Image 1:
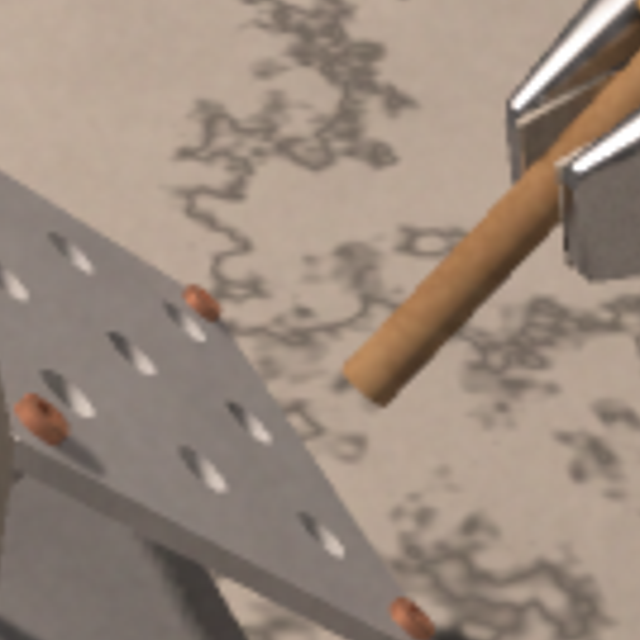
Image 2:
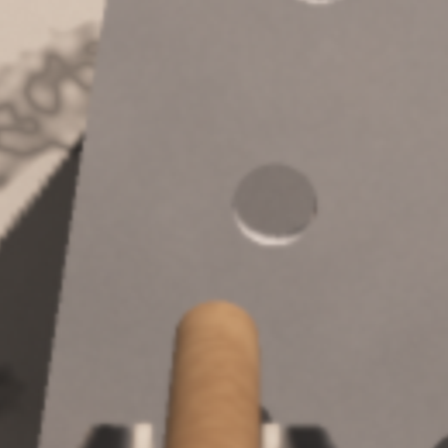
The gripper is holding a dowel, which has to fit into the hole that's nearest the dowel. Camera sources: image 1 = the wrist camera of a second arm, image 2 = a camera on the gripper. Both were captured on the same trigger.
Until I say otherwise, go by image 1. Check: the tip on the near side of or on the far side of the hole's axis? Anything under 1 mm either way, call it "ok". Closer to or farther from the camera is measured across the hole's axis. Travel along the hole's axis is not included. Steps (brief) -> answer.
Image 1: tip at (363, 387), hole at (201, 467)
Image 2: tip at (216, 340), hole at (275, 204)
Let g be the gap along the axis, d the offset away from image 1's camera, and s the offset to the right in image 1
s ≈ 7.2 mm
In image 1 it looks 19.1 mm out along the axis: 0.97 g + 0.26 d = 19.1
In image 2 it looks 10.7 mm out along the axis: 0.29 g + 0.81 d + 0.51 s = 10.7
Solving: g = 19.2 mm, d = 1.8 mm
=> Far side
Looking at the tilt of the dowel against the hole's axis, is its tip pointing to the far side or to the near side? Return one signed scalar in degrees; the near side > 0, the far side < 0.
0
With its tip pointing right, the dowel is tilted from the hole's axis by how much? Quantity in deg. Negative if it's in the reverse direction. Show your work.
Tip at (363, 387)
30 mm back along its center line: (542, 197)
If it were straight, that would be at (542, 197)
The difference has a component of 0.0 px right
At about 8.82 px/mm, that's 0.0 / 8.82 = 0.0 mm
Its tail end leans asin(0.0 / 30) = 0° that way
=> 0
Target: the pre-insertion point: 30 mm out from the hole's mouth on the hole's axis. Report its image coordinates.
(378, 278)
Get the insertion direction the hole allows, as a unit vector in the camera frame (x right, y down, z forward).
[-0.68, 0.73, 0.07]
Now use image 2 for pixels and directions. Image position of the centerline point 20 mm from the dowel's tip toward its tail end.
(212, 443)
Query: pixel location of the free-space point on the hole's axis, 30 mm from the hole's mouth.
(280, 322)
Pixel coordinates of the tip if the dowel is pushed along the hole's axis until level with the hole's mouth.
(220, 263)
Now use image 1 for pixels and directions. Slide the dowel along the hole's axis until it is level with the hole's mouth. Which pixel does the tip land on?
(249, 508)
